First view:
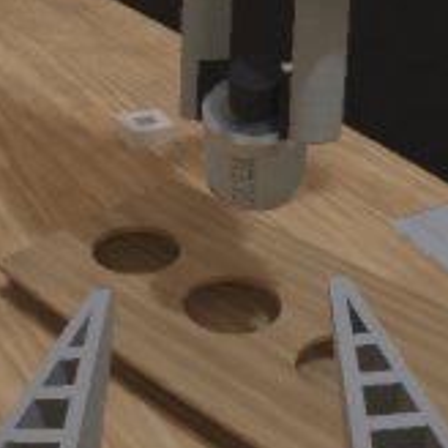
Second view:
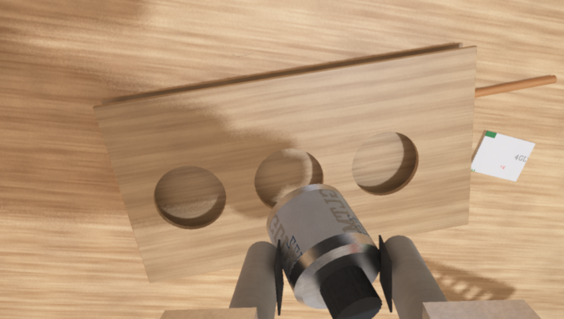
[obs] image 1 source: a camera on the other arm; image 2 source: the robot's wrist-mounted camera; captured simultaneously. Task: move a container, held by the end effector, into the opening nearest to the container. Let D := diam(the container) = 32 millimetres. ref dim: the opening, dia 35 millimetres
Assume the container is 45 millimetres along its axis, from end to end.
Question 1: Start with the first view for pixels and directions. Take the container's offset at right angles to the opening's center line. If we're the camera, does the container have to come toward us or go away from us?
toward us
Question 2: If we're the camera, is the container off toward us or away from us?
away from us
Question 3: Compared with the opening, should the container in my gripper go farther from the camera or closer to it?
It should go closer to the camera.
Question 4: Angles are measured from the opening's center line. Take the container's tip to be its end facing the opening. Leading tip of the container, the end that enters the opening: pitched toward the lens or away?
Away
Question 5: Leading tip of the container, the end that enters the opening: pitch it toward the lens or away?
Toward the lens
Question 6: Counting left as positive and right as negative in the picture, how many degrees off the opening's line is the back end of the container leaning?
2°
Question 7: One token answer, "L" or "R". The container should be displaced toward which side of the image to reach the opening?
L
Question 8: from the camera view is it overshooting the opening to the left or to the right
to the right
